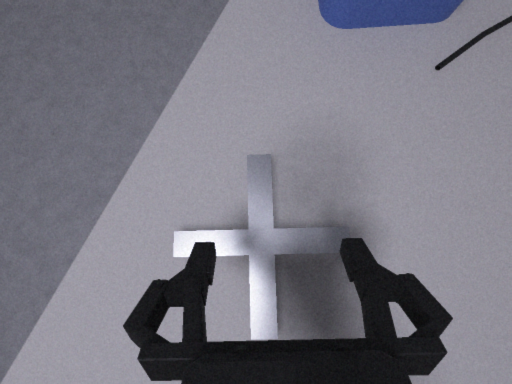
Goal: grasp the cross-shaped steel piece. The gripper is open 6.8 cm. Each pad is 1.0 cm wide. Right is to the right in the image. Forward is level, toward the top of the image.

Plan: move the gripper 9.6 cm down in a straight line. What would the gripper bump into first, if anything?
Nothing
